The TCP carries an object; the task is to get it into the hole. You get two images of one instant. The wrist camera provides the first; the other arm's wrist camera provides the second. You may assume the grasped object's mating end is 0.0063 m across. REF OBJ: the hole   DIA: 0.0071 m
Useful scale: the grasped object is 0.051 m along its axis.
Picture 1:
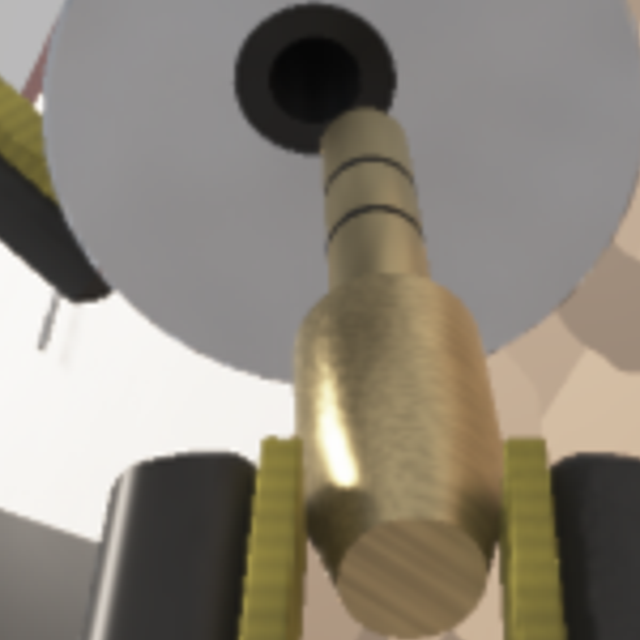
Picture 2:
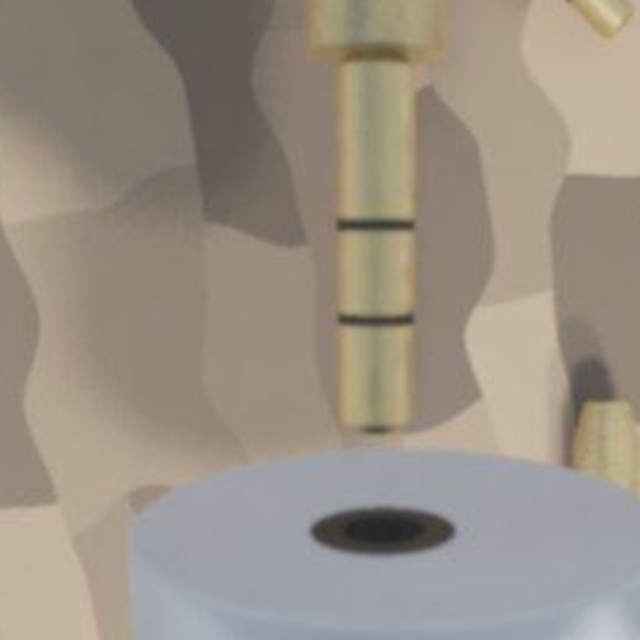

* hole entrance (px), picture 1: [315, 80]
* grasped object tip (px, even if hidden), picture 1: [364, 143]
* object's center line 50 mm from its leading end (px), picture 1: [411, 572]
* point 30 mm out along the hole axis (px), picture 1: [312, 252]
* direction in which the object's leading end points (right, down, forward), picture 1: [-0.06, -0.40, 0.91]
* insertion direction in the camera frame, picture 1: [-0.03, -0.38, 0.93]
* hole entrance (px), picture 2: [382, 530]
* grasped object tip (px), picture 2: [375, 429]
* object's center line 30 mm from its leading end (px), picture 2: [375, 55]
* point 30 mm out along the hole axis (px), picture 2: [381, 155]
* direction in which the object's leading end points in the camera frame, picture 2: [-0.01, 0.97, 0.24]
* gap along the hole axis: 8 mm
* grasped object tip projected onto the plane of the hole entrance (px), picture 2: [376, 514]
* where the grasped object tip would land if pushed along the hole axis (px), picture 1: [362, 105]
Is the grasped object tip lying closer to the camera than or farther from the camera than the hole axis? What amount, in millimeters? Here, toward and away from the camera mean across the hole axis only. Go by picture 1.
farther, 2 mm
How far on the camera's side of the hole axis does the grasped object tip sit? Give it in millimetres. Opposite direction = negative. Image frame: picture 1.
-2
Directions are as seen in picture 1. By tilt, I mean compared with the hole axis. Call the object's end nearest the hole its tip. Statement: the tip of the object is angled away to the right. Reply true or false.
false
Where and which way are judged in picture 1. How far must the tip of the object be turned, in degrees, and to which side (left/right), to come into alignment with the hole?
2 degrees, right
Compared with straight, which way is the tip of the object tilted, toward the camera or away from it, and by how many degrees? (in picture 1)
Toward the camera, 2°
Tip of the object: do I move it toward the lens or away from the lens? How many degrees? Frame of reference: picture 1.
Away from the lens, 2°
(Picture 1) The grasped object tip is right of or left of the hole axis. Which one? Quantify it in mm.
right, 4 mm
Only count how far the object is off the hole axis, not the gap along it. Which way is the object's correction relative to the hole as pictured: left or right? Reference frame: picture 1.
Left
